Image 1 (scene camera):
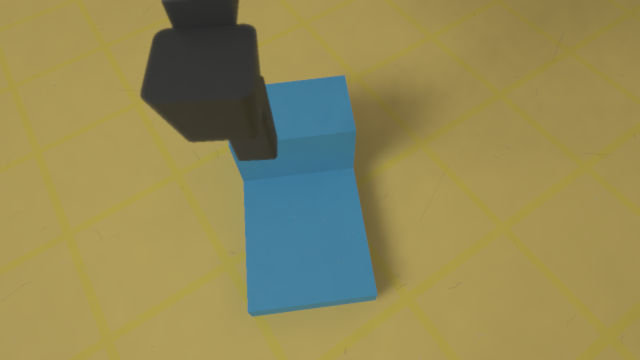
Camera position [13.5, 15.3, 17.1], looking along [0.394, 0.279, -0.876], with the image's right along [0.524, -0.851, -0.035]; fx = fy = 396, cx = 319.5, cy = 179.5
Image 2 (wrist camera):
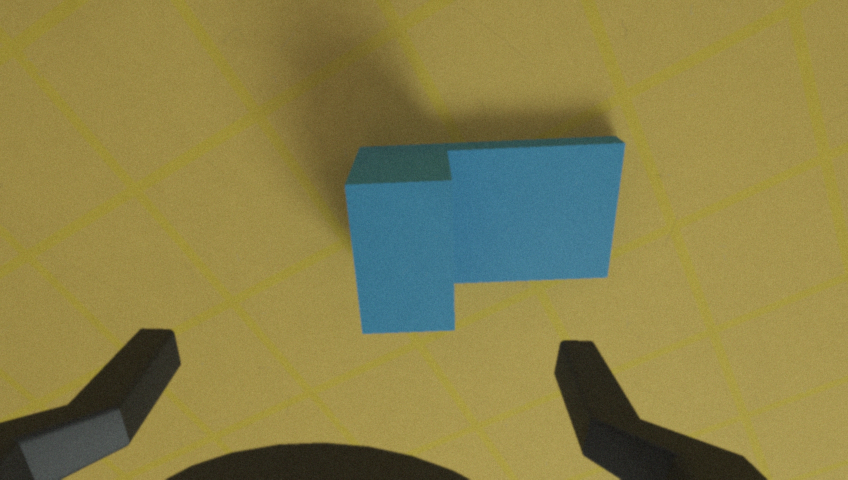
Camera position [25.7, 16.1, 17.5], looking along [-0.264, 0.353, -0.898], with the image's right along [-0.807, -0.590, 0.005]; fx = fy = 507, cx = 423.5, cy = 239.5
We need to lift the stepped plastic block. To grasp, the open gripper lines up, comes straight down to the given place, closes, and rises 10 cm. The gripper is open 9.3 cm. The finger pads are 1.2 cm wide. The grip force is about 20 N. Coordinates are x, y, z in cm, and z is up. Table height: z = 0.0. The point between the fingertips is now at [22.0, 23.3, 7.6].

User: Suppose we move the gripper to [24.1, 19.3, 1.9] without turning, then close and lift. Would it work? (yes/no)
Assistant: no

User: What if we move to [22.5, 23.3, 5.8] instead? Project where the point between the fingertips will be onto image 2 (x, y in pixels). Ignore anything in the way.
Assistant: [359, 304]

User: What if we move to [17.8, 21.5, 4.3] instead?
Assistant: [522, 313]
